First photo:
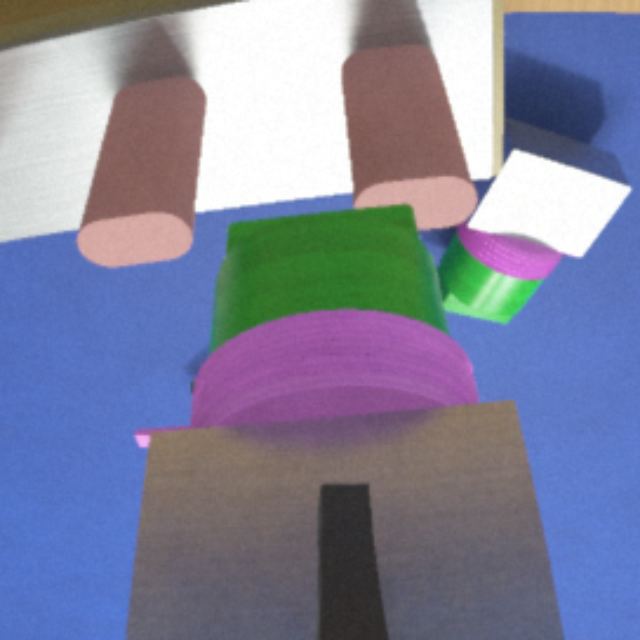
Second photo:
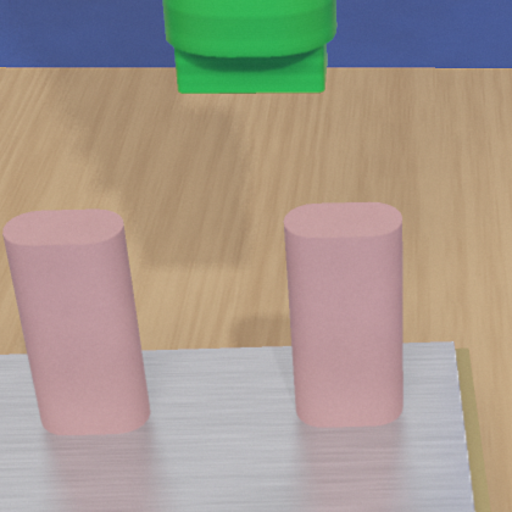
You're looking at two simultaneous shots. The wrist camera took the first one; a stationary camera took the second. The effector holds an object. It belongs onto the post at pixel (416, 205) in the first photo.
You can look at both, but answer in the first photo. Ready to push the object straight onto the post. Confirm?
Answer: Not yet. Tilt the object's rear end 5 degrees away from the camera, pivoting on its leading end. Move the object 18 mm right and 15 mm away from the camera. Then guide it straight on.

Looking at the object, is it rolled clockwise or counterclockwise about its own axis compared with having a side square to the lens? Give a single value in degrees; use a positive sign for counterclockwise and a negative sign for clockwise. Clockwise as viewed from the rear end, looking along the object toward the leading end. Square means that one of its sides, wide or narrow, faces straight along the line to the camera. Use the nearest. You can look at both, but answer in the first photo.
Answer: 3

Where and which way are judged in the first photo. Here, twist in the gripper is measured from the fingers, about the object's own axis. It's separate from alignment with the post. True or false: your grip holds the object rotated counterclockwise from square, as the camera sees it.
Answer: True

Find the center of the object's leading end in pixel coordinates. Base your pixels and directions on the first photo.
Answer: (325, 255)

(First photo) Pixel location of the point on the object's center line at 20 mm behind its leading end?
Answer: (330, 340)

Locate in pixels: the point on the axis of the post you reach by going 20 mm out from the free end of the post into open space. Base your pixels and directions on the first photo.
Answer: (428, 276)

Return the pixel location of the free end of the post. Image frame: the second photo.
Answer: (343, 219)

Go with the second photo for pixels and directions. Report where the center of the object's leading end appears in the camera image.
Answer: (254, 77)

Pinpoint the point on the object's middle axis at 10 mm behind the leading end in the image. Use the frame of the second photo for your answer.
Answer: (251, 32)

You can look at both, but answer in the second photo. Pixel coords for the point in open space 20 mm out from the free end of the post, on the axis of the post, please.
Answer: (340, 137)

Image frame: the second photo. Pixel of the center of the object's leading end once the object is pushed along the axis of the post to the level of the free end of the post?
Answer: (262, 186)

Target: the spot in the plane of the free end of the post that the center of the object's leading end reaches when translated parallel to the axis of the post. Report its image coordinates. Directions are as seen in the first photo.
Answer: (319, 158)

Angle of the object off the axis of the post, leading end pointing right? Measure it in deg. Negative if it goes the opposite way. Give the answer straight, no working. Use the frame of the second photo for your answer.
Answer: -1
